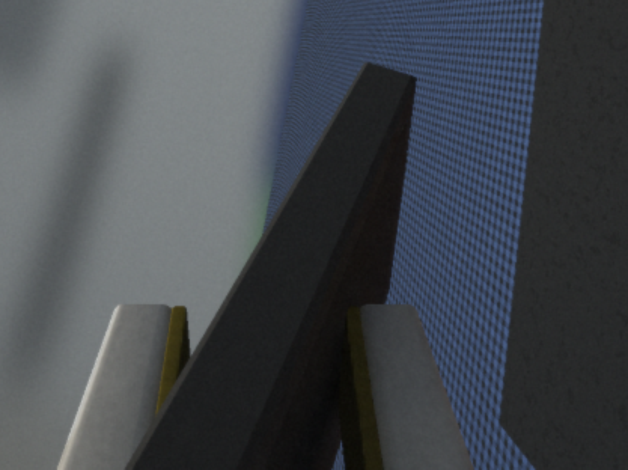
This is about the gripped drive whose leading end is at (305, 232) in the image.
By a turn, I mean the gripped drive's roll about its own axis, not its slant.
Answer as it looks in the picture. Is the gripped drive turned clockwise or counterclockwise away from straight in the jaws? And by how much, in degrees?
Clockwise, 28°
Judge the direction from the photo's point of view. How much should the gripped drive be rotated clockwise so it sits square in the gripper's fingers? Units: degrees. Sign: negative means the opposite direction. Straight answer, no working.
-28
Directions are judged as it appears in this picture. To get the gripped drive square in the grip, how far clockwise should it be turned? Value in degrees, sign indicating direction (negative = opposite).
-28
